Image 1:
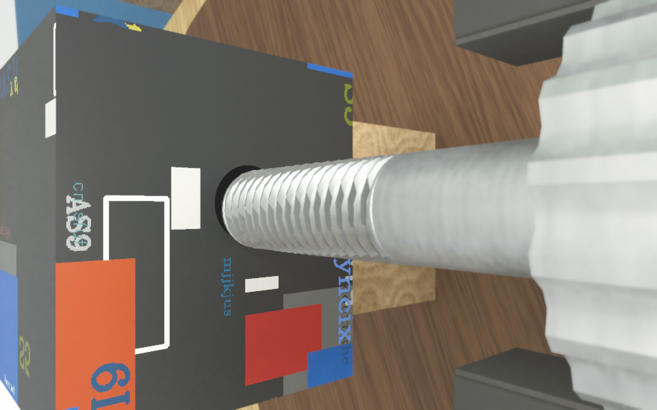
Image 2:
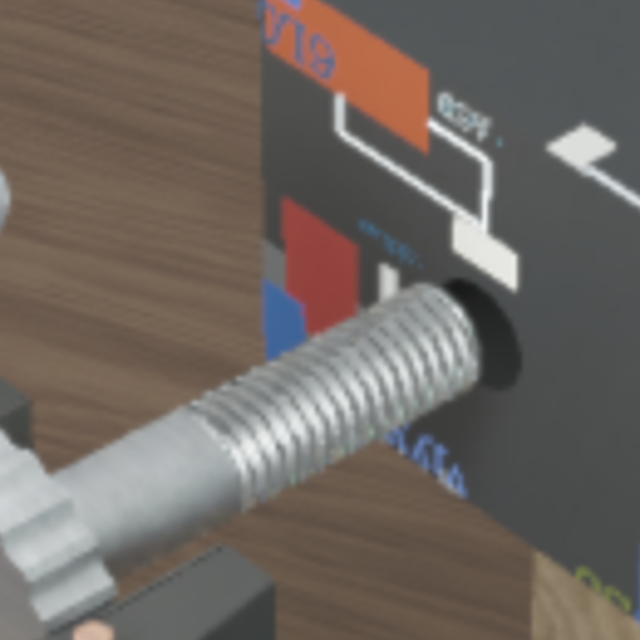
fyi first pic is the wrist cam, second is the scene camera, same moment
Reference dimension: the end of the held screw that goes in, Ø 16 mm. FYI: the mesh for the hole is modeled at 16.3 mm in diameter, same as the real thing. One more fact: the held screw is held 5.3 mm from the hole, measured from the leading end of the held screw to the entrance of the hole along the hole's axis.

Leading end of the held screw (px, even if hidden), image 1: [255, 209]
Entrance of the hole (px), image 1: [249, 203]
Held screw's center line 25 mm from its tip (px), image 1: [333, 209]
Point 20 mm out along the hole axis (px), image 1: [308, 202]
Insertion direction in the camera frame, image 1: [-0.65, 0.00, 0.76]
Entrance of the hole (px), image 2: [478, 334]
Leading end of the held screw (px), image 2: [442, 336]
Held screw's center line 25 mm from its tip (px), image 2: [299, 412]
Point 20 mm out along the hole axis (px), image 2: [365, 399]
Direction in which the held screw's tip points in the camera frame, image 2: [0.70, -0.41, 0.59]
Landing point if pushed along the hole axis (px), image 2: [472, 319]
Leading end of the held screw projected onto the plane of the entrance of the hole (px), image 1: [241, 209]
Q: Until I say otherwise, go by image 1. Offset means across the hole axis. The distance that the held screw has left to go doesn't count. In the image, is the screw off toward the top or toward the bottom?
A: Bottom
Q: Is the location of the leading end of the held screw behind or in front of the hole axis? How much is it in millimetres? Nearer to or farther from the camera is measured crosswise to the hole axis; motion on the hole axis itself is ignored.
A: 1.9 mm in front
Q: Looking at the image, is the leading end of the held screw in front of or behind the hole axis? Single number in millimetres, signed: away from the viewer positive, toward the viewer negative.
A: -1.9
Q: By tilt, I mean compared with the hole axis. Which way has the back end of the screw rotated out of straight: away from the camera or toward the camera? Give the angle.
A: Toward the camera, 2°
